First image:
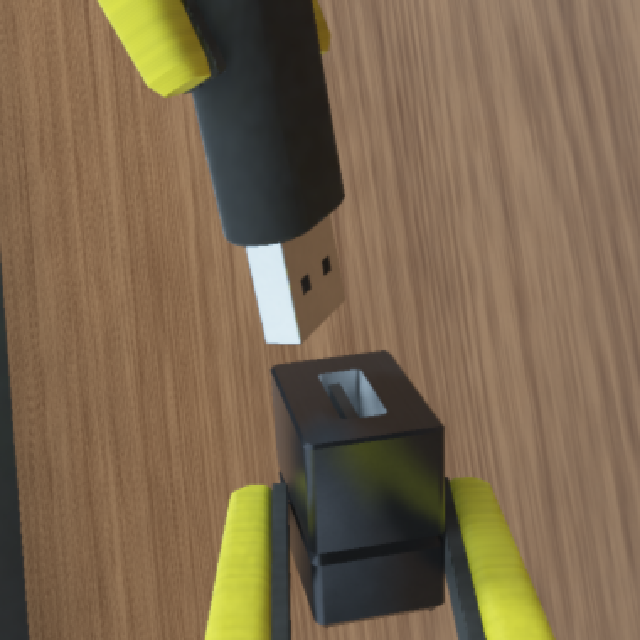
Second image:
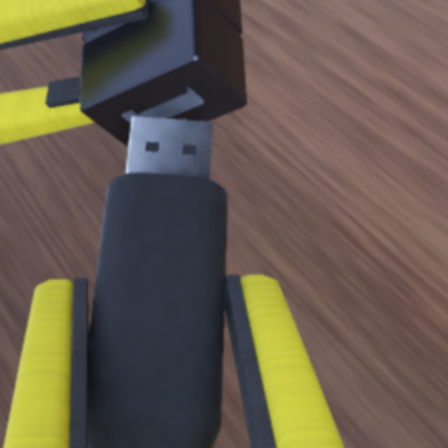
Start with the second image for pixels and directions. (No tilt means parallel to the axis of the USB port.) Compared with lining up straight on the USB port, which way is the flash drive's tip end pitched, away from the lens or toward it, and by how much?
Away from the lens, 6°
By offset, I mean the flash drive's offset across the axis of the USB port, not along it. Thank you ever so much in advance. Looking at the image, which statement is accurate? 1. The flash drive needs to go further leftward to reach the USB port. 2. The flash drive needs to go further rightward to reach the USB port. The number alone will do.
1
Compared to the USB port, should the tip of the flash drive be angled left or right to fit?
Left.
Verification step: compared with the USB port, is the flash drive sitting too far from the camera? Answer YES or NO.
NO
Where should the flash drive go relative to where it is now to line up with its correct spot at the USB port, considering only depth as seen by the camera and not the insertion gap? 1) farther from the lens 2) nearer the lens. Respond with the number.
1
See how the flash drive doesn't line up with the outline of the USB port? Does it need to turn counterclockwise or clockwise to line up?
counterclockwise
